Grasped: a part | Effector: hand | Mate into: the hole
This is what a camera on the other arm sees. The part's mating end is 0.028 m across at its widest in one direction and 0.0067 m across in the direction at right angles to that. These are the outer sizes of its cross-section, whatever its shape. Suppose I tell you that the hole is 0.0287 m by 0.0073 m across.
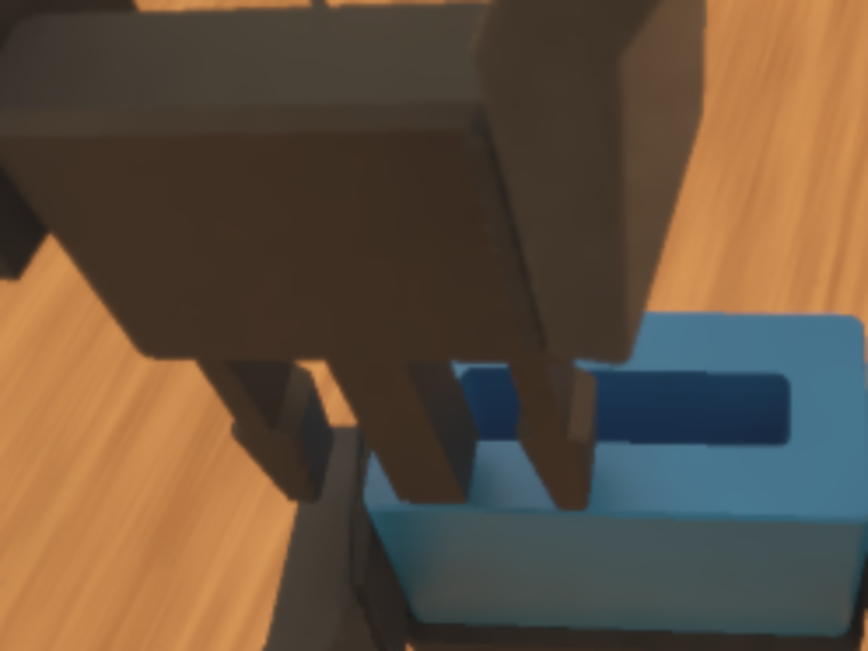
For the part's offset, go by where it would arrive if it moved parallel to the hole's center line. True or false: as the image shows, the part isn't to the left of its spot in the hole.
False

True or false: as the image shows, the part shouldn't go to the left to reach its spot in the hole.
True

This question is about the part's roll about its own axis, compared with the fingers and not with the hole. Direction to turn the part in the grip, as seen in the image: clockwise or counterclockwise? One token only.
clockwise

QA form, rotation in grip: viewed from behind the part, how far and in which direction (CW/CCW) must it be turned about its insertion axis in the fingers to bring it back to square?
9° CW

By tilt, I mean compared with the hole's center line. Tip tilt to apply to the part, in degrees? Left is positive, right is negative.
+4°

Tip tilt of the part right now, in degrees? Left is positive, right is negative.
-4°

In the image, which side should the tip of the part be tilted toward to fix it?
Left

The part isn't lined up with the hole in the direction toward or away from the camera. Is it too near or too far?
Too near

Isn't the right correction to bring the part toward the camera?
No

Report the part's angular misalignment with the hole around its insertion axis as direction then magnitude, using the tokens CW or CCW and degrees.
CW 2

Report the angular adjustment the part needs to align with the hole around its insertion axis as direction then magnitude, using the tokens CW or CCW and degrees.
CCW 2
